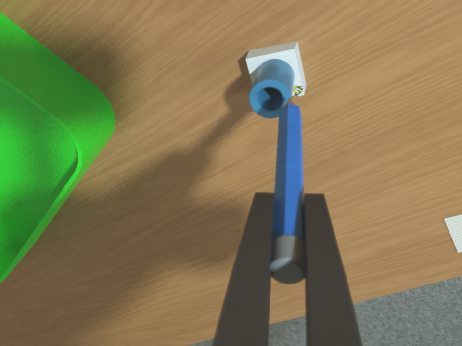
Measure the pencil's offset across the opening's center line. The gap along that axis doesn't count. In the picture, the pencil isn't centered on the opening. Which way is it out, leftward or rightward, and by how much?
Rightward, 9 mm
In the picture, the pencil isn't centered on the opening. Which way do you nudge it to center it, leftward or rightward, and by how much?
Leftward, 9 mm
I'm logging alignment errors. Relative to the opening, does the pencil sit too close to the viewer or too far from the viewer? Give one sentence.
It sits too close to the viewer.
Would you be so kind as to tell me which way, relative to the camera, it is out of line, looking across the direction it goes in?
Toward the camera
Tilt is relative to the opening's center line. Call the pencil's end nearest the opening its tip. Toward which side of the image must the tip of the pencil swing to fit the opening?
Right
